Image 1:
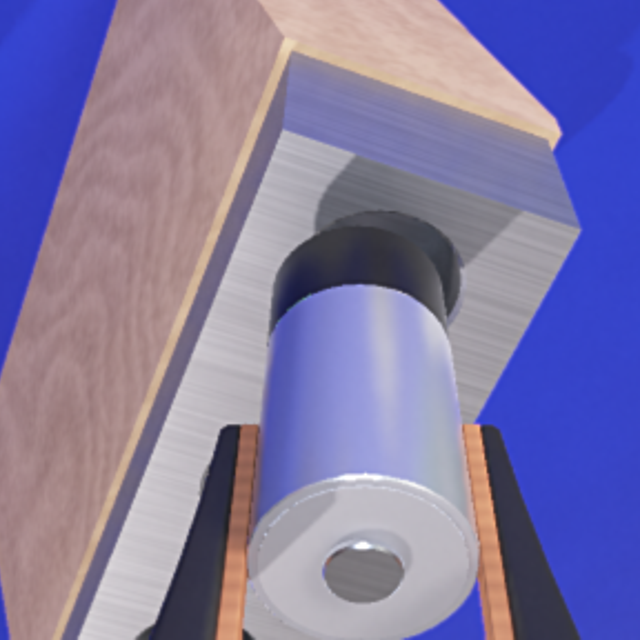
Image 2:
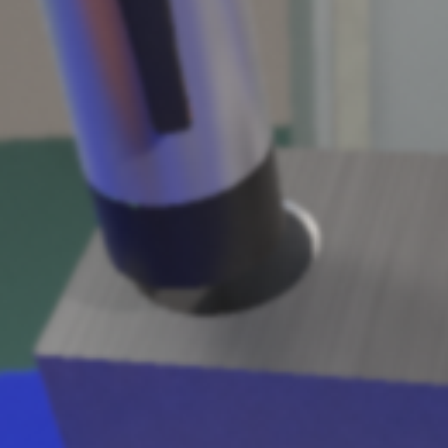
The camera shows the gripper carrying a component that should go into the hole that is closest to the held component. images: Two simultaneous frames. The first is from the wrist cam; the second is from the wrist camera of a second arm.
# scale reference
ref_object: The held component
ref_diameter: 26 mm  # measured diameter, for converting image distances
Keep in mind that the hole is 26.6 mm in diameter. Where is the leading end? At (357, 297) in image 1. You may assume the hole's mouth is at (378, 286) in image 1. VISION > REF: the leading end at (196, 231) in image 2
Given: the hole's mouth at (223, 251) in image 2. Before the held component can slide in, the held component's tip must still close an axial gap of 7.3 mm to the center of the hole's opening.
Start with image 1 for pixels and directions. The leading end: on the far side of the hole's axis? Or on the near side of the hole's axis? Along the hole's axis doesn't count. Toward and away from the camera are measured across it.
near side
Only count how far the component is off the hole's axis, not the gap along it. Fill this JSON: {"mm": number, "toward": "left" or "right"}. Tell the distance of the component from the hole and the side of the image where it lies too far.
{"mm": 3.4, "toward": "left"}
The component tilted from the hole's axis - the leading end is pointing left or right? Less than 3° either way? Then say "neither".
neither
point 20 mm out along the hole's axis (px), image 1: (382, 368)
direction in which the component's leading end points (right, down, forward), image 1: [0.00, -0.42, 0.91]
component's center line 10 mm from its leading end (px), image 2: (183, 175)
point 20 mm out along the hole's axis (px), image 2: (200, 140)
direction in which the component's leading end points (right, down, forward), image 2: [0.13, 0.78, 0.61]
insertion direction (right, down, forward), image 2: [0.13, 0.78, 0.61]
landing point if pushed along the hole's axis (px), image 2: (204, 270)
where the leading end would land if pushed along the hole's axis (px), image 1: (356, 269)
